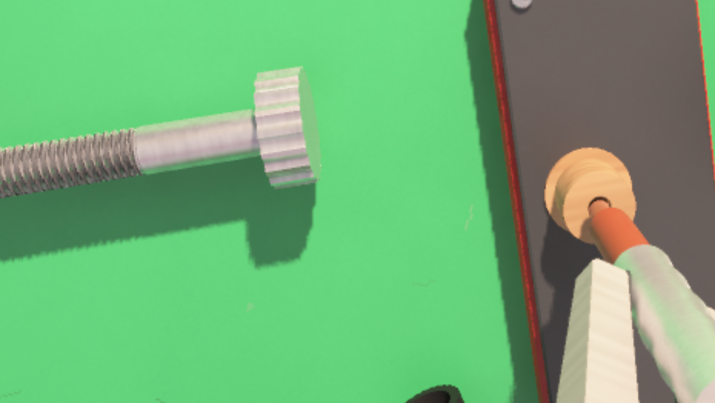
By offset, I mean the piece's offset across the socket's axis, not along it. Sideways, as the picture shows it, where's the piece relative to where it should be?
Too far left

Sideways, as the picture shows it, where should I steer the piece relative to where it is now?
Further right

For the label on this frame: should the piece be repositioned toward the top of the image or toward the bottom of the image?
Bottom

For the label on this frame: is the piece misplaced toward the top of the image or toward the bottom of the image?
Top

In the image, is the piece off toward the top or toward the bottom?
Top
